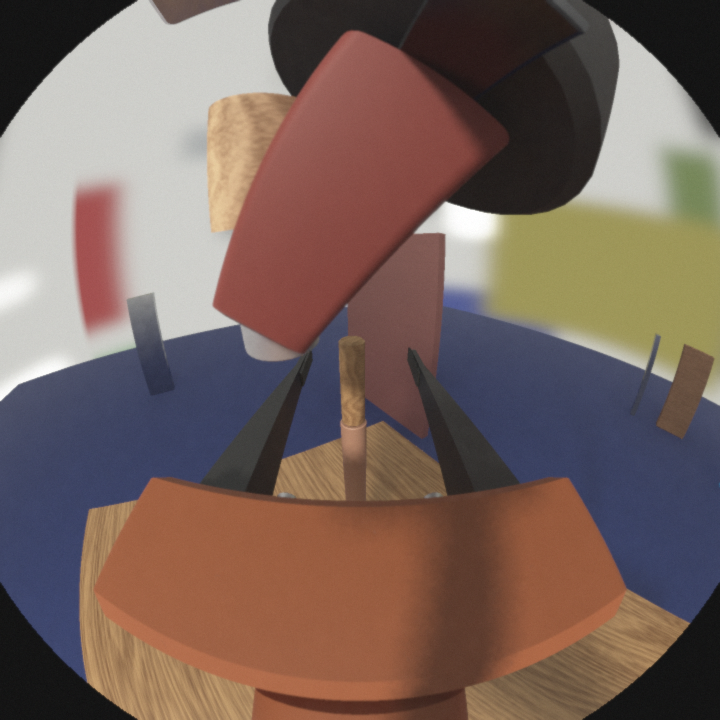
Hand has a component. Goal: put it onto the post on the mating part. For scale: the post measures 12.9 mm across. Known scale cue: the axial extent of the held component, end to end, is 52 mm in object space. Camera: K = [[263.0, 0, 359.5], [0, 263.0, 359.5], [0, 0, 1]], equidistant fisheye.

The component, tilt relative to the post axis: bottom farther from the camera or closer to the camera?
farther
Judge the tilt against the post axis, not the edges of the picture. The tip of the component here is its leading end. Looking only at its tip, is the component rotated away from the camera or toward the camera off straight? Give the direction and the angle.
Away from the camera, 10°
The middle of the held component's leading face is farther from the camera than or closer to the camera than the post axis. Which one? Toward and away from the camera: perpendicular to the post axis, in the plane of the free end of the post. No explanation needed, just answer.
closer
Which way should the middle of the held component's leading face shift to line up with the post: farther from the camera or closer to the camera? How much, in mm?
farther, 63 mm
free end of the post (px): (351, 338)
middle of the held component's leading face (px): (282, 342)
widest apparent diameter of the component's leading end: 74 px
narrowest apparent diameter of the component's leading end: 34 px
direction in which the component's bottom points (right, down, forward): [-0.01, 0.85, 0.53]
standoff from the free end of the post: 20 mm
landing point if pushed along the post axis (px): (292, 414)
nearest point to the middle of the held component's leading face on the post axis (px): (350, 297)
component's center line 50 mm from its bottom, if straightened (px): (275, 132)
